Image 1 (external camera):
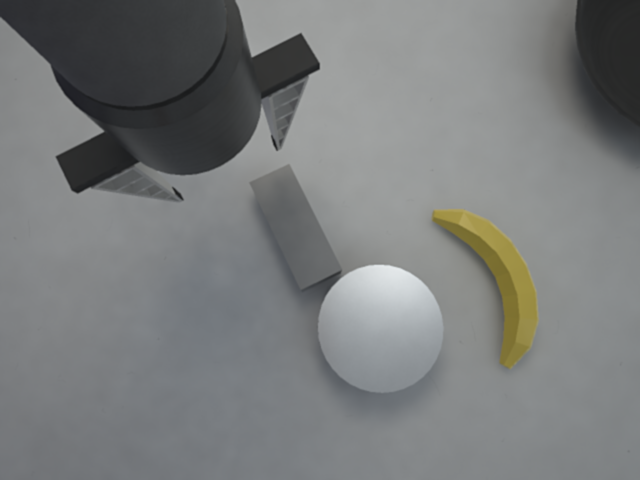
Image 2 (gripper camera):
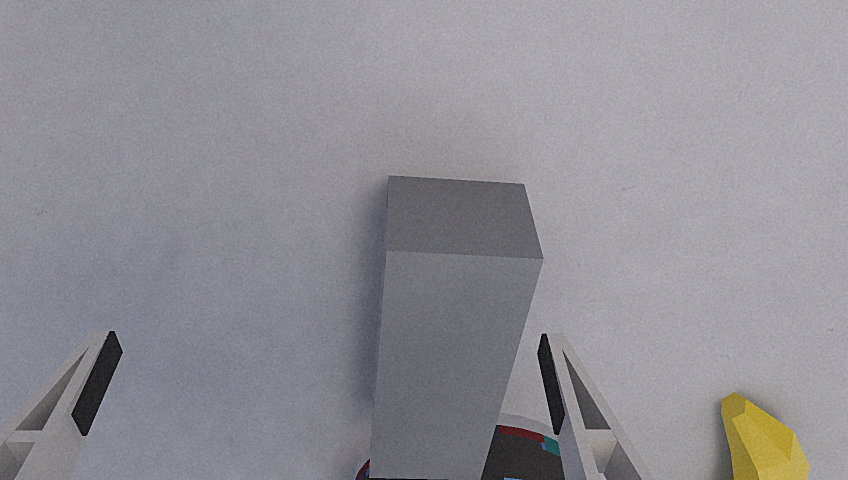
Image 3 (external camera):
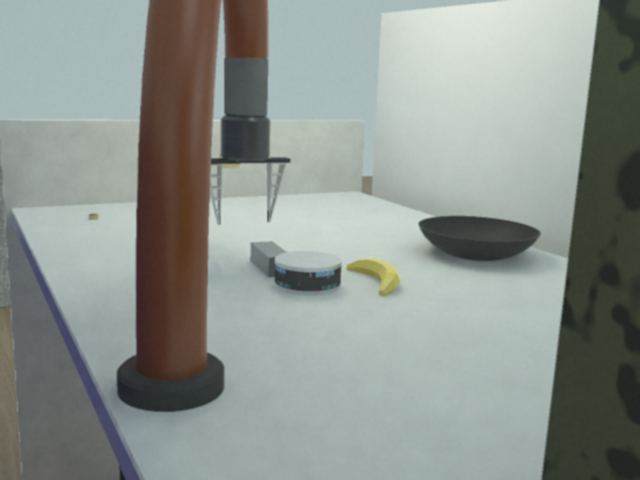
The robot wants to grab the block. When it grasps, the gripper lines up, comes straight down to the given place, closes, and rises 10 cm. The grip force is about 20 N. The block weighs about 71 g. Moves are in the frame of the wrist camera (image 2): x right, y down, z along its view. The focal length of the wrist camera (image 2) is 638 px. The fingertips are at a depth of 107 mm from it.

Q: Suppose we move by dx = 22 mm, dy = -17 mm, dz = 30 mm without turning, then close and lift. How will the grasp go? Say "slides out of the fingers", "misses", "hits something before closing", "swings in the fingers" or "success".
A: success

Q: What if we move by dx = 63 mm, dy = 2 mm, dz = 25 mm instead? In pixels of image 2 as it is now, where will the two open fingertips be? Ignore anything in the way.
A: (488, 332) and (821, 333)

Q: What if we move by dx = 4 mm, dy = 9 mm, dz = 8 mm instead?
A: (162, 384) and (552, 384)
